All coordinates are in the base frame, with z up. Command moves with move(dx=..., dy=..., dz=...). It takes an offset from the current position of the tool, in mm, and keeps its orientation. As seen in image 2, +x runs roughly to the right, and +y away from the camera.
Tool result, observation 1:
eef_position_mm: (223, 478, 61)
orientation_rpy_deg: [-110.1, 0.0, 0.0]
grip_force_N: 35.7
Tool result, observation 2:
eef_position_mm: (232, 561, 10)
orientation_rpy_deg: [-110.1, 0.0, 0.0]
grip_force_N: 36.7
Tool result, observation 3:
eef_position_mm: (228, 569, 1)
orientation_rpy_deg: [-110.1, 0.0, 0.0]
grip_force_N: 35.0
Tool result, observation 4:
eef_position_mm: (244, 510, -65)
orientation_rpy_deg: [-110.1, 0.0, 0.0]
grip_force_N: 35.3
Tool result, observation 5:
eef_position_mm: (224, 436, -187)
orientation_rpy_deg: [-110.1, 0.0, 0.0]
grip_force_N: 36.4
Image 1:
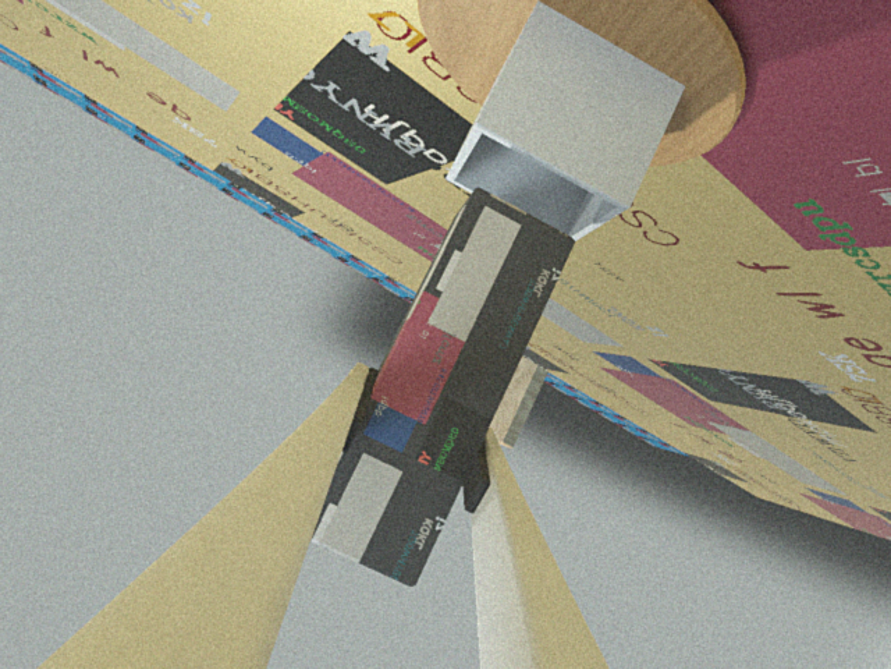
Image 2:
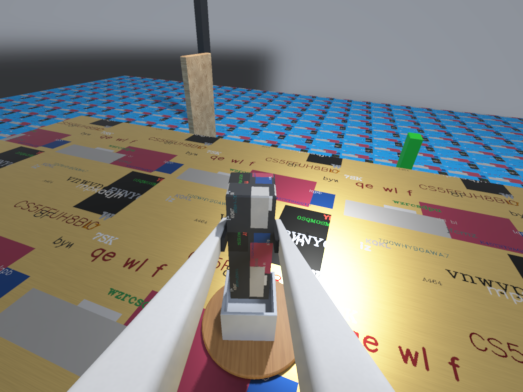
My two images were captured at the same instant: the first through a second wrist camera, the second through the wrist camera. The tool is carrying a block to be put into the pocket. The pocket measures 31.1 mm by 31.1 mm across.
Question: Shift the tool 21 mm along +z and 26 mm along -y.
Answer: move(dx=0, dy=-26, dz=21)
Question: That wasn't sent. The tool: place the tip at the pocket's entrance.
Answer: move(dx=0, dy=1, dz=-9)
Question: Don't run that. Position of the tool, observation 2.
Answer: (232, 561, 10)
